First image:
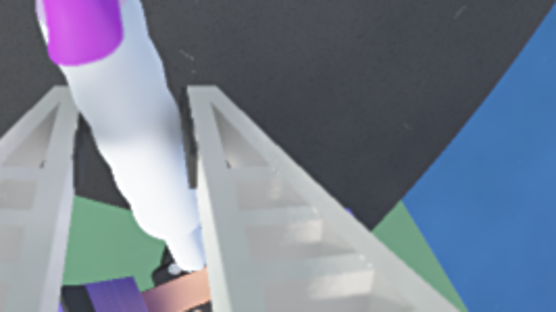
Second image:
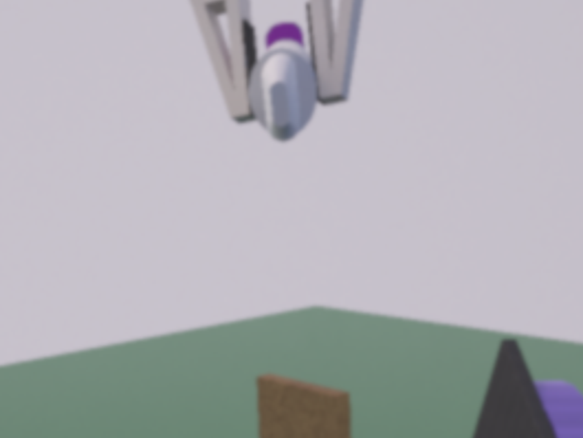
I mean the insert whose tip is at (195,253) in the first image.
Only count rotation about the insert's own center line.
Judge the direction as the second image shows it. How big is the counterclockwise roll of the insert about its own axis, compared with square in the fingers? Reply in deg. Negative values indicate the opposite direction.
-7

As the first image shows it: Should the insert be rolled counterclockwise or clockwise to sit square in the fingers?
clockwise
